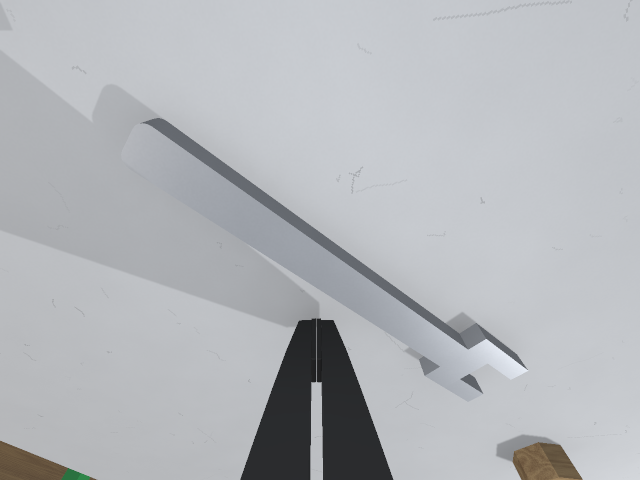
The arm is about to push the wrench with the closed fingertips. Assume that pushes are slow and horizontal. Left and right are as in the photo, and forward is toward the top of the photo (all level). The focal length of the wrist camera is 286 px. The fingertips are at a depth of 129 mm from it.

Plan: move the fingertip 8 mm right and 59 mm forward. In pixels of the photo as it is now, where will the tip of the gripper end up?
[338, 209]

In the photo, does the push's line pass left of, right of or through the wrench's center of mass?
Left of it

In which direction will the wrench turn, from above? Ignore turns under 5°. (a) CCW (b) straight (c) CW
c

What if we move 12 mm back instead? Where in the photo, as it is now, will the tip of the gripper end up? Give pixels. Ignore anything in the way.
[316, 347]
